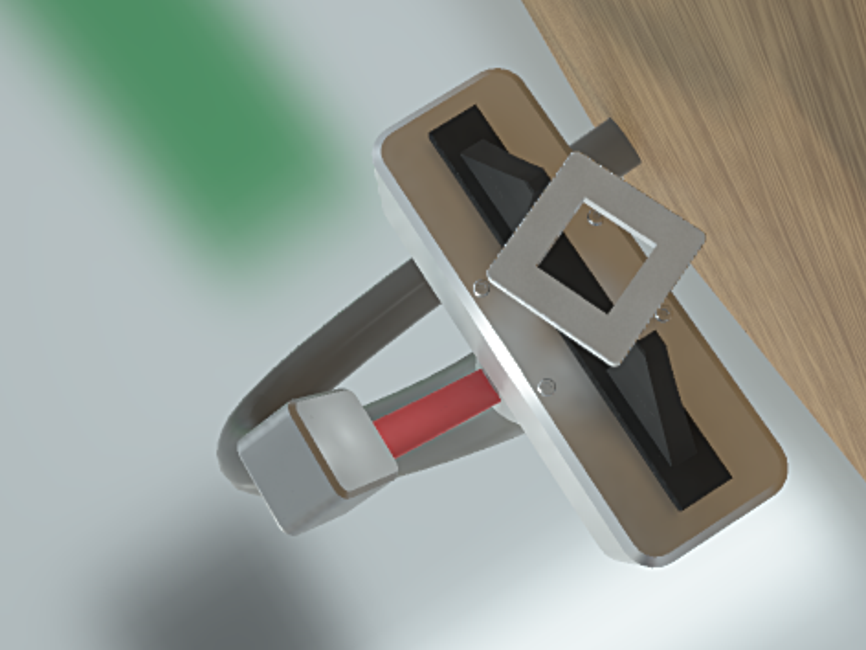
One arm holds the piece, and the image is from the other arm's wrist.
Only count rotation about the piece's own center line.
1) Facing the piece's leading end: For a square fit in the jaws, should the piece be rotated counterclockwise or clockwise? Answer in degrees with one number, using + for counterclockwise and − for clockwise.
-22

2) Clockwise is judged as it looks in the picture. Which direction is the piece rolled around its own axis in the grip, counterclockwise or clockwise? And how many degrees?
22° counterclockwise

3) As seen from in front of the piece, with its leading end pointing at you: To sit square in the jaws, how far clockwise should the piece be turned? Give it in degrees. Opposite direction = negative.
22

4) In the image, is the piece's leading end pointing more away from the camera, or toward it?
toward

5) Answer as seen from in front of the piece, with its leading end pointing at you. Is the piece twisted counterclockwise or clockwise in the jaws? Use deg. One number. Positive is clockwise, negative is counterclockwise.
-22
